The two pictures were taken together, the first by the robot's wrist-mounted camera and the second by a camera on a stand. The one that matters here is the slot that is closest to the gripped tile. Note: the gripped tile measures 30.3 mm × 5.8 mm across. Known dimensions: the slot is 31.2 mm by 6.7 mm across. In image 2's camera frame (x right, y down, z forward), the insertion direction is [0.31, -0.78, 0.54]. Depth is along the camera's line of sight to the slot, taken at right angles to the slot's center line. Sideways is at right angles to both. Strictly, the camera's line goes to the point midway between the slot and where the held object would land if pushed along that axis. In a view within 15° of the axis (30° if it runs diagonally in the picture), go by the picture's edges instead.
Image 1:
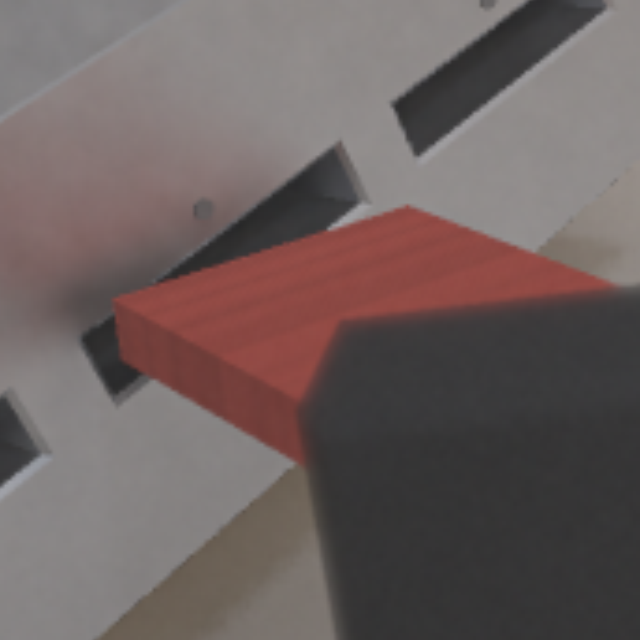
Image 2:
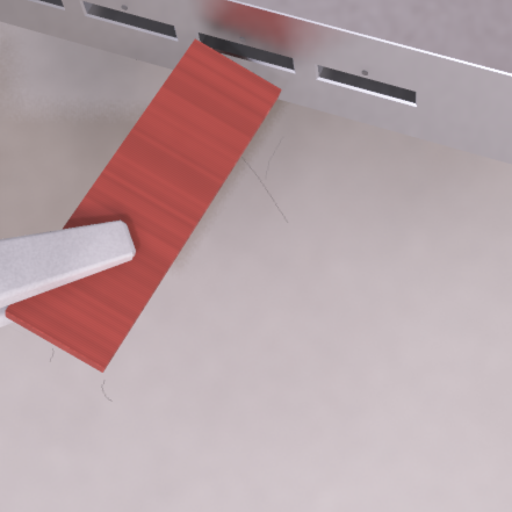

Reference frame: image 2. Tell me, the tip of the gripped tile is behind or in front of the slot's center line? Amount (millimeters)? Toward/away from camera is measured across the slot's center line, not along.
0 mm

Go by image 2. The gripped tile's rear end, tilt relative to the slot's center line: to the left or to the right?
left

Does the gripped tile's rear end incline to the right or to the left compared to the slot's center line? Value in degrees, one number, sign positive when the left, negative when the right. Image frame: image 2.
6.1

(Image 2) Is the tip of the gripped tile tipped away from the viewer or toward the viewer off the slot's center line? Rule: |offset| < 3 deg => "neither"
toward

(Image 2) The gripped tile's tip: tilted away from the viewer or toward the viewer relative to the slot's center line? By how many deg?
4.8 deg toward

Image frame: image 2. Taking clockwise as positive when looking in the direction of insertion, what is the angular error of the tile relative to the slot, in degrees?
17.8°

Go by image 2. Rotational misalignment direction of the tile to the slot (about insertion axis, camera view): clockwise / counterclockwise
clockwise
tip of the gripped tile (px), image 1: (271, 278)
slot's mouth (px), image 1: (233, 267)
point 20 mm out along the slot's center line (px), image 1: (365, 296)
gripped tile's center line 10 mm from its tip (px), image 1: (328, 304)
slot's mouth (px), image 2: (245, 52)
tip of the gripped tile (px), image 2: (237, 67)
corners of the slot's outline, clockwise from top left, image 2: (197, 33), (291, 59), (293, 71), (200, 46)
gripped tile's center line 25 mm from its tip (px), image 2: (194, 131)
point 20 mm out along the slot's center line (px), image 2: (219, 103)
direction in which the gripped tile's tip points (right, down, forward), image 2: [0.43, -0.76, 0.48]
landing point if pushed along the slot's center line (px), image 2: (244, 52)
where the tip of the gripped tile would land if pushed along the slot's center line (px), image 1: (233, 269)
